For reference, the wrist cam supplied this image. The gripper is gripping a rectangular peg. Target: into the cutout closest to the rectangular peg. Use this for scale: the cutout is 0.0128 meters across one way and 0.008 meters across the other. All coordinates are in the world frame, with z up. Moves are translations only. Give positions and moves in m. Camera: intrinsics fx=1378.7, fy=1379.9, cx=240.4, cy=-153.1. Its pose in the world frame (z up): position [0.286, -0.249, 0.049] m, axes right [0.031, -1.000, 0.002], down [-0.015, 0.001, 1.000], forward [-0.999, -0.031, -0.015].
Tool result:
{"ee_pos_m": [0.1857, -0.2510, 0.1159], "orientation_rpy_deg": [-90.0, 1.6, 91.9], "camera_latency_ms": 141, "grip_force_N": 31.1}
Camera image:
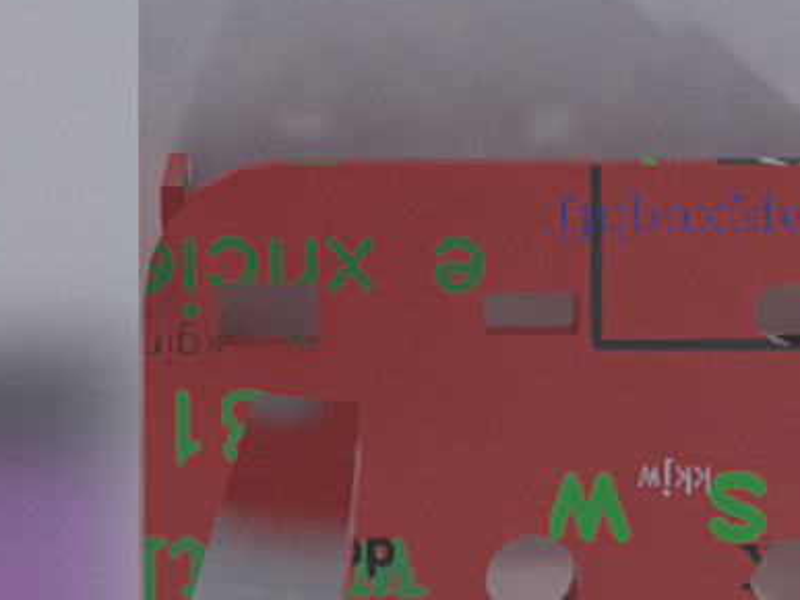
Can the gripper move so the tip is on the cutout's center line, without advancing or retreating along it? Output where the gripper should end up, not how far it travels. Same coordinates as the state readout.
[0.1856, -0.2467, 0.1068]
